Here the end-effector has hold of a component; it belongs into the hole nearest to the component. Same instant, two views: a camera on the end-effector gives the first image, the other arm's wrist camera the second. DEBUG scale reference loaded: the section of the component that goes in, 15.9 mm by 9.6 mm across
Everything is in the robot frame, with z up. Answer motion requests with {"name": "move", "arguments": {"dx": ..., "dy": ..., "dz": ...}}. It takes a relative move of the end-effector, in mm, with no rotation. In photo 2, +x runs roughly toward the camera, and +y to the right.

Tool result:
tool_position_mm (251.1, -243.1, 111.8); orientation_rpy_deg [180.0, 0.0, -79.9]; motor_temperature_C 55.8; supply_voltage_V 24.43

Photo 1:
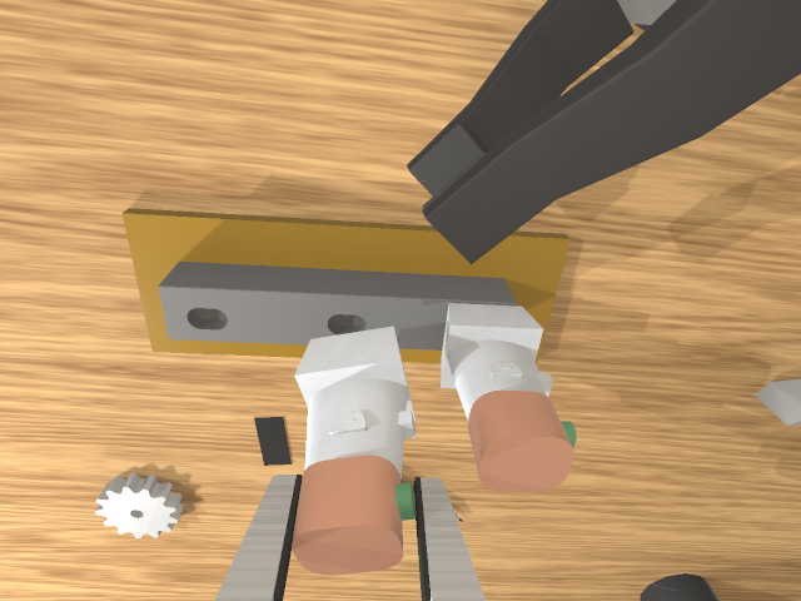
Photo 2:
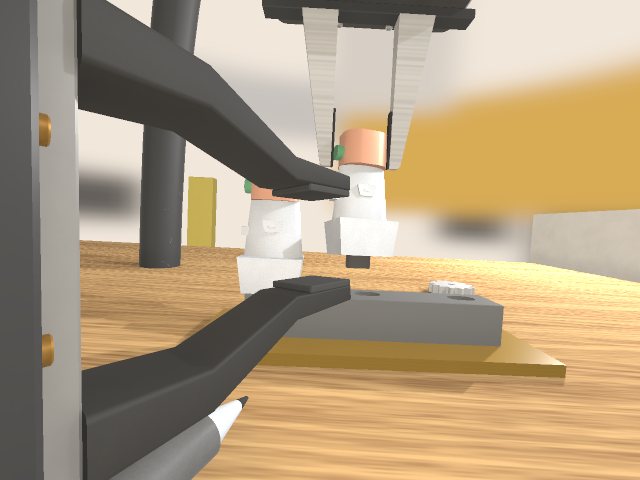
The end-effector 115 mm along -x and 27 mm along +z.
{"name": "move", "arguments": {"dx": -115.0, "dy": 0.0, "dz": 27.0}}

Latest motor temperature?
55.8 C
